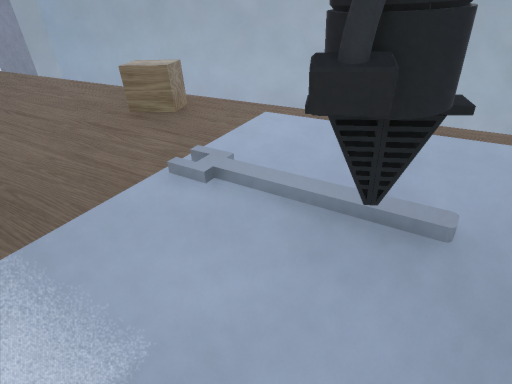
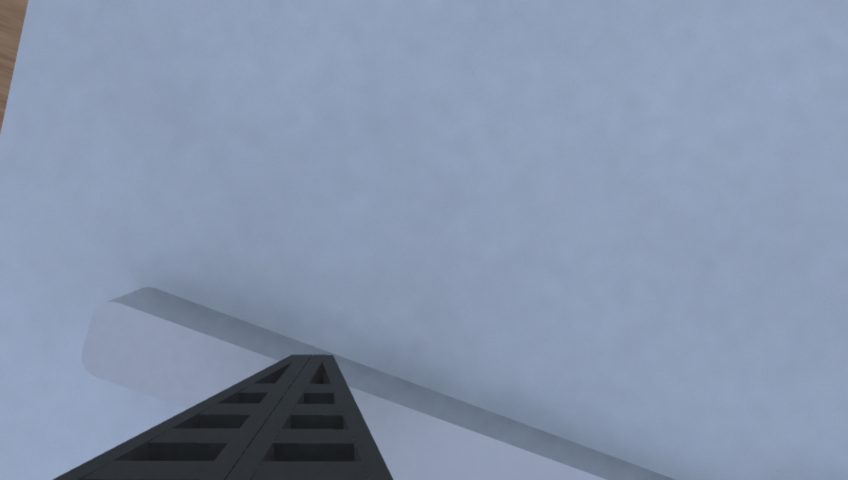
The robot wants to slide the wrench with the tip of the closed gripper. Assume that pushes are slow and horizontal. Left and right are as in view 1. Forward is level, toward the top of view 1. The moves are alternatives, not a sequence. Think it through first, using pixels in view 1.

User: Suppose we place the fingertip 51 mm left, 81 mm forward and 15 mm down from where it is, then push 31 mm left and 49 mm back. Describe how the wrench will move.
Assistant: Center of mass: [279, 182]
Path: [289, 169] to [257, 197]
Looking along the push, its line passes 5 mm right of the center of mass.
Pushing on the right turns it counterclockwise.
Answer: It slides, and turns counterclockwise by about 20° (seen from above).

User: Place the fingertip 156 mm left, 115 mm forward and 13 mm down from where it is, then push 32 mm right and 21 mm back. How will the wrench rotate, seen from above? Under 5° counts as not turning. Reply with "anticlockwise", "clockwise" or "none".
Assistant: Center of mass: [279, 182]
Path: [187, 159] to [215, 166]
The line of the push goes through the center of mass.
That leaves almost no lever to turn it.
Answer: none

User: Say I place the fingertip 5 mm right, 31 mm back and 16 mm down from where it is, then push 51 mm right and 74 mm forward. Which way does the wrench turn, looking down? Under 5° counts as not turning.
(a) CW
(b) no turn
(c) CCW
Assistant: Center of mass: [279, 182]
Path: [387, 243] to [418, 185]
Looking along the push, its line passes 105 mm right of the center of mass.
Pushing on the right turns it counterclockwise.
Answer: c

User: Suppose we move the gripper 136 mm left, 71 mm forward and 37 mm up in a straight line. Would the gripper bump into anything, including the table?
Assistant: Path of the gripper's tip: [369, 199] to [192, 126]
Height above the table: 20 mm to 58 mm
Nothing is in the way.
Answer: No.

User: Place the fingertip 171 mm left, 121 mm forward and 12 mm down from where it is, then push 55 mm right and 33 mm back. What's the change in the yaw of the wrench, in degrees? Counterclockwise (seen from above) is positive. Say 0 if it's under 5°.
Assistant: Center of mass: [279, 182]
Path: [174, 156] to [222, 167]
The line of the push goes through the center of mass.
That leaves almost no lever to turn it.
Answer: 0

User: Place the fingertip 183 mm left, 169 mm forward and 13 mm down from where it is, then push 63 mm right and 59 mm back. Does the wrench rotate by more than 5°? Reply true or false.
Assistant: Center of mass: [279, 182]
Path: [173, 140] to [221, 158]
The line of the push goes through the center of mass.
That leaves almost no lever to turn it.
Answer: false

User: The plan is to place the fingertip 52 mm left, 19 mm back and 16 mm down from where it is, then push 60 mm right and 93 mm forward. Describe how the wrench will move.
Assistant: Center of mass: [279, 182]
Path: [301, 235] to [353, 171]
Looking along the push, its line passes 50 mm right of the center of mass.
Pushing on the right turns it counterclockwise.
Answer: It slides, and turns counterclockwise by about 30° (seen from above).
